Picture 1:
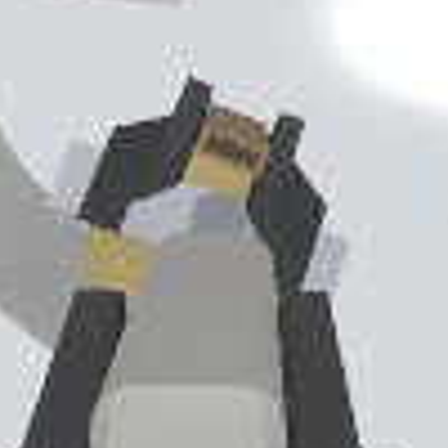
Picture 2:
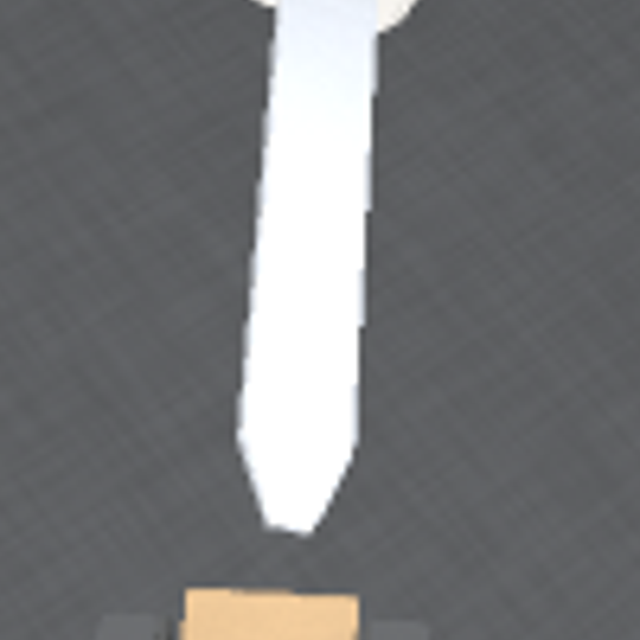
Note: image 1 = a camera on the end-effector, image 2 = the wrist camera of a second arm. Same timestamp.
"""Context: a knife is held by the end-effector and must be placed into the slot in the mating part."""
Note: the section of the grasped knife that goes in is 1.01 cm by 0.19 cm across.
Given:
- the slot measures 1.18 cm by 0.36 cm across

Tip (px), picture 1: (222, 193)
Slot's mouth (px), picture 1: (231, 151)
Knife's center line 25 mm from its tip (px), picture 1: (219, 220)
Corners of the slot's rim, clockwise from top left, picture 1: (209, 133), (260, 153), (254, 169), (203, 149)
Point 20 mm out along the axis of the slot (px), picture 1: (230, 168)
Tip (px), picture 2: (289, 528)
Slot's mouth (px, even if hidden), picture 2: (275, 605)
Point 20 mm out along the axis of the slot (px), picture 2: (291, 409)
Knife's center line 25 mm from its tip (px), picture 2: (307, 282)
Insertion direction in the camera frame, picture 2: [-0.06, 0.92, -0.40]
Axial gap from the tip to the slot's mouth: 3.8 mm
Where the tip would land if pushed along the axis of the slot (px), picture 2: (286, 569)
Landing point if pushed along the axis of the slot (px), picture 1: (223, 190)
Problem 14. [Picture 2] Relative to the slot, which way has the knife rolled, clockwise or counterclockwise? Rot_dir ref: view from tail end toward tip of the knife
Counterclockwise
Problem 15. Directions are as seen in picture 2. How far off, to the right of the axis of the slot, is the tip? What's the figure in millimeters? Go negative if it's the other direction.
0.7
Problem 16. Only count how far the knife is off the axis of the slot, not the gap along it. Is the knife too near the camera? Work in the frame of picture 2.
Yes
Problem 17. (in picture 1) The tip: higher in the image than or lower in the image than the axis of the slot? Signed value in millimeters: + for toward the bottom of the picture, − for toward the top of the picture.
8.5
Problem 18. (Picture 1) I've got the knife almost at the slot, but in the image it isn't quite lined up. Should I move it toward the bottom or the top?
top
